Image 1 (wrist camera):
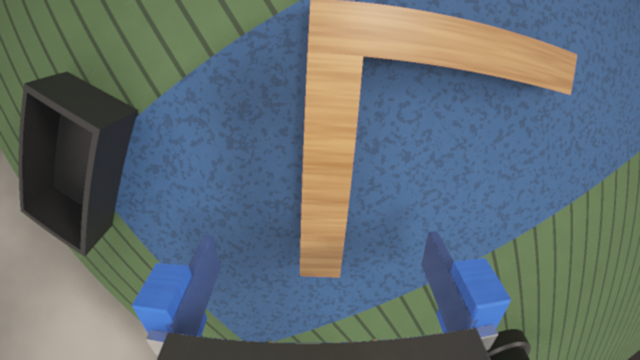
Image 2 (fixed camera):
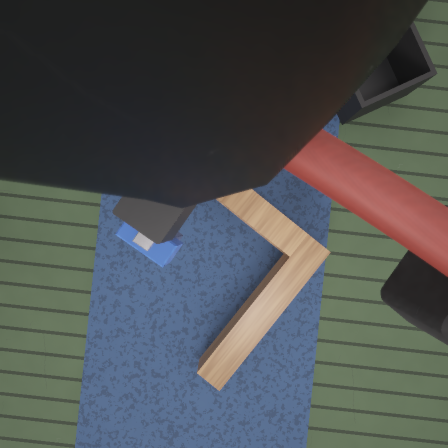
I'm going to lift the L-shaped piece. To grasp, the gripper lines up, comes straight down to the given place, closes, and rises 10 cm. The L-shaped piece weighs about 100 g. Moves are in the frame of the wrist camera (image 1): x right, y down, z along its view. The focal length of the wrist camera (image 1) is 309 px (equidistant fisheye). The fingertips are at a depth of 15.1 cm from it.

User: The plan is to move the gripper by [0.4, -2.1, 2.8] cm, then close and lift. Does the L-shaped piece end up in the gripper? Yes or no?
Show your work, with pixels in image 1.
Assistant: Open fingertips: [237, 206] and [416, 203]
Their height above the table: 0.7 cm
Way in: clear.
The fingers overlap it by 1.9 cm from their tips.
Width at the pads: 2.4 cm
Once gripped, the pads press on it head-on.
Weight: about 100 g
Center of mass: [397, 103], 7.2 cm horizontally from the middle of where it's gripped
The pads can hold that.
Answer: Yes

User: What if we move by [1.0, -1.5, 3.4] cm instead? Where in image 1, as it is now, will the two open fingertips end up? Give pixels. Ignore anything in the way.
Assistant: [249, 216] and [422, 212]

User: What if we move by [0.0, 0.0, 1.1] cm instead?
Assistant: [223, 246] and [416, 243]

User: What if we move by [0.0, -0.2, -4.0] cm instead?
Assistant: [186, 268] and [455, 264]
